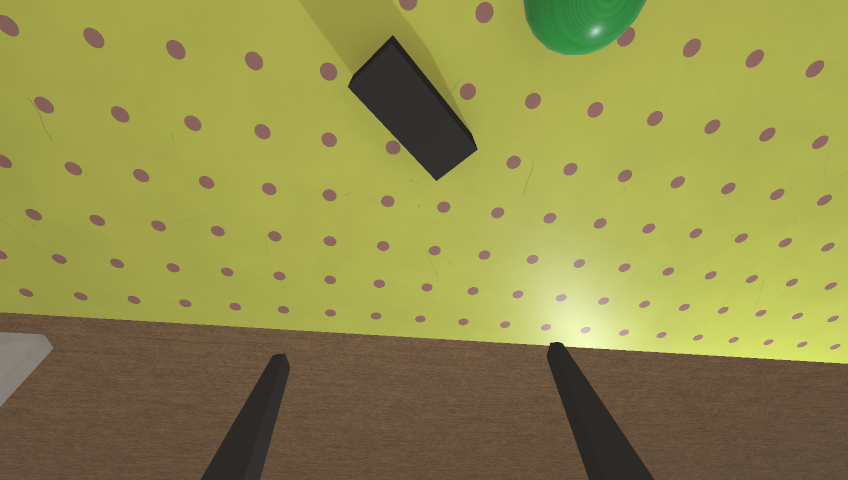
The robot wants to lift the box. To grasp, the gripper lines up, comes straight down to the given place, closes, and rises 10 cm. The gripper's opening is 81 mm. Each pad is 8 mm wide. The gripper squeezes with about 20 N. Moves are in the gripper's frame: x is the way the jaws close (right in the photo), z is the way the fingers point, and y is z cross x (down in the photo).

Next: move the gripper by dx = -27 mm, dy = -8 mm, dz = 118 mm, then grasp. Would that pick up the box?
No.
